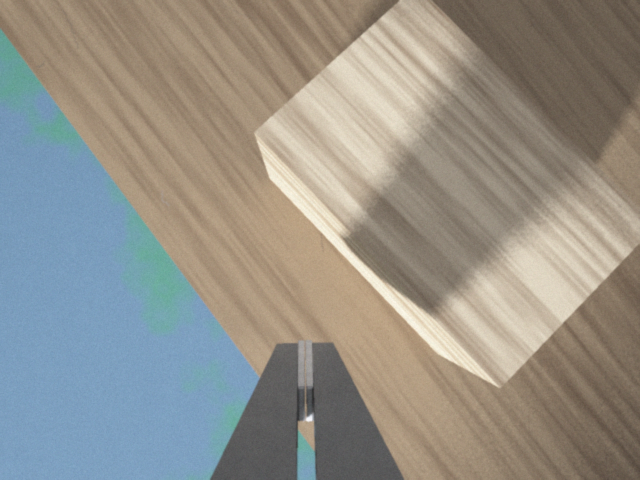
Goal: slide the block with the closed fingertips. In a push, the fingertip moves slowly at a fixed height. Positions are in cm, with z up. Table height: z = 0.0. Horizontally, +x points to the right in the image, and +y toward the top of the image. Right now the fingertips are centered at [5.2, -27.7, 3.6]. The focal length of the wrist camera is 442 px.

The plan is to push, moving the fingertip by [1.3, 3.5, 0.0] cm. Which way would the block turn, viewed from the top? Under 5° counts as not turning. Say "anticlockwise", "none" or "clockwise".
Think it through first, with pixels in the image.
The push goes from [305, 355] to [365, 189].
In the image, it goes mostly up.
The center of mass is at [428, 197]. Projected to the push's height, it's at [449, 184].
The push's line passes left of the center of mass.
Pushing up, left of the center of mass, turns it clockwise.
Answer: clockwise
